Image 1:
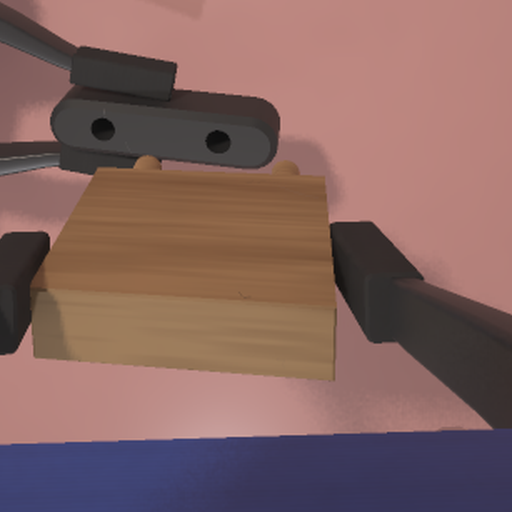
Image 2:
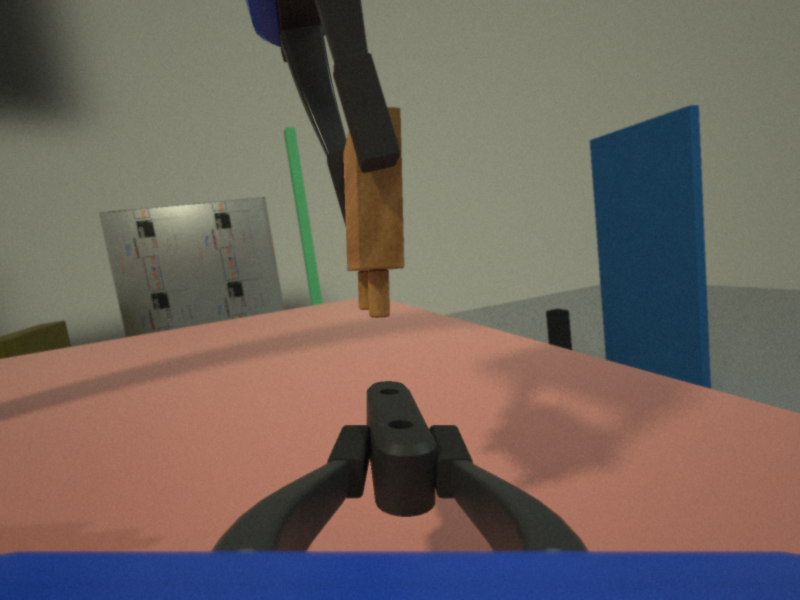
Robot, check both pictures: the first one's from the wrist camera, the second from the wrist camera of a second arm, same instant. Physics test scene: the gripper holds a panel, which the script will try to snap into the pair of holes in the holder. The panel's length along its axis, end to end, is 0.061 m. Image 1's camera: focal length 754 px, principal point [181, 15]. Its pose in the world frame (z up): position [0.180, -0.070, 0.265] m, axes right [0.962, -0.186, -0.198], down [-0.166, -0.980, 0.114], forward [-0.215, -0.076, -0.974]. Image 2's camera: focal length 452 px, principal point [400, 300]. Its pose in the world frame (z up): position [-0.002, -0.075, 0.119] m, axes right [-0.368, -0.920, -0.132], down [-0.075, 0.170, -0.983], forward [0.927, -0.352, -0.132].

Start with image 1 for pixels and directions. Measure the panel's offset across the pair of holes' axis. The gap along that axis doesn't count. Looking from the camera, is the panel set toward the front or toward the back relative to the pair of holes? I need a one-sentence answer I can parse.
It is set toward the front.
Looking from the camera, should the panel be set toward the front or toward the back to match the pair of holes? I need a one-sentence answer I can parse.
It should be set toward the back.
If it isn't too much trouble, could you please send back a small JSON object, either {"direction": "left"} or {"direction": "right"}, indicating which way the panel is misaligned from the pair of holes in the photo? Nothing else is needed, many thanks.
{"direction": "right"}
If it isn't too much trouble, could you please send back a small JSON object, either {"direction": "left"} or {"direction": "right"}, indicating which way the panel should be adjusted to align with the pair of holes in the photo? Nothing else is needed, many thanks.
{"direction": "left"}
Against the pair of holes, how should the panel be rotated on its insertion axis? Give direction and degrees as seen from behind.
Clockwise 4°
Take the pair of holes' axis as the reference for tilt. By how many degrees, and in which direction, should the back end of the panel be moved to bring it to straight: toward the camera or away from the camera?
2°, away from the camera
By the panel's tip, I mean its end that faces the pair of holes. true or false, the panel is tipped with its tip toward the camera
false
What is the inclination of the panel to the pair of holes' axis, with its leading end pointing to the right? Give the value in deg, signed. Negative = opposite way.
-1
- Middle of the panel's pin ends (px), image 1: [216, 169]
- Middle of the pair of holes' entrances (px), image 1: [159, 135]
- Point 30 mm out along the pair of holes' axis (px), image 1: [135, 188]
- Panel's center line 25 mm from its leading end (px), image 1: [204, 222]
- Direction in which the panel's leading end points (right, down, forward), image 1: [0.14, -0.23, 0.96]
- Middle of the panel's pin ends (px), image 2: [372, 312]
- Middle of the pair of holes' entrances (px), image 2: [394, 406]
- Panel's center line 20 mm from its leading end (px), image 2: [371, 254]
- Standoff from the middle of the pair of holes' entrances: 27 mm
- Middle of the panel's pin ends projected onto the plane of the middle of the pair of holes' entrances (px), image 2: [372, 389]
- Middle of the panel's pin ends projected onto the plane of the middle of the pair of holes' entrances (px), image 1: [228, 123]
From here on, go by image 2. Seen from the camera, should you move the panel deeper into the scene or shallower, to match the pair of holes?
Shallower
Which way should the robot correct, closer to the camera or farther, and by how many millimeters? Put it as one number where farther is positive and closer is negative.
-18 mm
